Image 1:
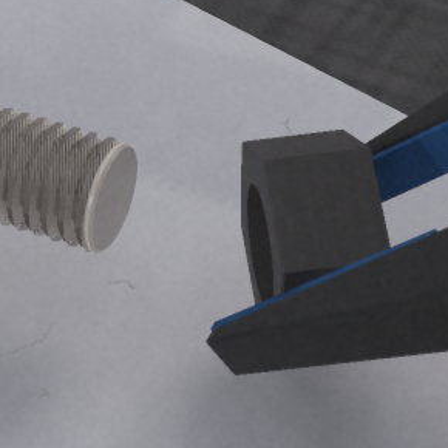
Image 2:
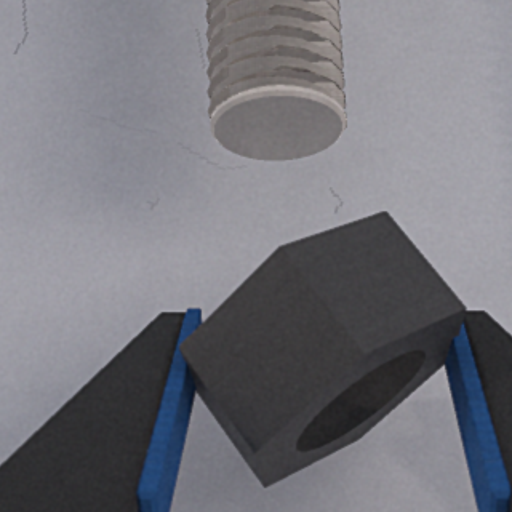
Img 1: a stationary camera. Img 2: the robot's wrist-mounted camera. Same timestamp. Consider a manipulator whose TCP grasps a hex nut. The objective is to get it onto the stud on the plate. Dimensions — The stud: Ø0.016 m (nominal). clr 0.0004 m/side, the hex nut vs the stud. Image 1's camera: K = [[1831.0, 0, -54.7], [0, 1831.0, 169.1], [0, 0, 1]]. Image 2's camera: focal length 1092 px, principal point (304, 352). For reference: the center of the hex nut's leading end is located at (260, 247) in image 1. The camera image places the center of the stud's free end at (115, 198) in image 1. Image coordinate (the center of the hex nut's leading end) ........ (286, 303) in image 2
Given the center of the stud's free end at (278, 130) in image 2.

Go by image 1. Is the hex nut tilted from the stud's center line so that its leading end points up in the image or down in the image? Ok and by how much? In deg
24° down
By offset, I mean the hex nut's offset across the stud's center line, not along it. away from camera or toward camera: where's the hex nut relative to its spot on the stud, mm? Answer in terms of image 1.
away from camera, 0.7 mm
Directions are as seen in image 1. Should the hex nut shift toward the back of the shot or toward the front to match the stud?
Toward the front
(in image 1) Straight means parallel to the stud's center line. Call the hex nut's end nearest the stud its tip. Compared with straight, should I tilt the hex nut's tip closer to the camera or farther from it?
Farther from the camera.
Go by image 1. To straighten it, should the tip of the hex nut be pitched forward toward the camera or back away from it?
The tip should be pitched back away from the camera.
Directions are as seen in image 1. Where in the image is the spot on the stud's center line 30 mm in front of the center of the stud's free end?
(330, 263)
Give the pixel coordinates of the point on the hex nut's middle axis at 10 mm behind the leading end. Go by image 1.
(336, 237)
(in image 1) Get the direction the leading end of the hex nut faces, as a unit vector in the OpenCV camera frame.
[-0.99, 0.12, 0.01]
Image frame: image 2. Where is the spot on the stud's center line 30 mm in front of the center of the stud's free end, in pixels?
(289, 385)
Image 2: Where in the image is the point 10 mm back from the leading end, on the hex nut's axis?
(341, 375)
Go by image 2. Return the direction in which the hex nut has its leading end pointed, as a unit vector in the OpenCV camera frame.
[-0.58, -0.76, 0.30]
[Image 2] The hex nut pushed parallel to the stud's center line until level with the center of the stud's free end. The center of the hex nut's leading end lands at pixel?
(279, 134)
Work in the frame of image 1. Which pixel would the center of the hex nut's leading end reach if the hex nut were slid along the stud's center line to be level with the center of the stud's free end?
(115, 203)
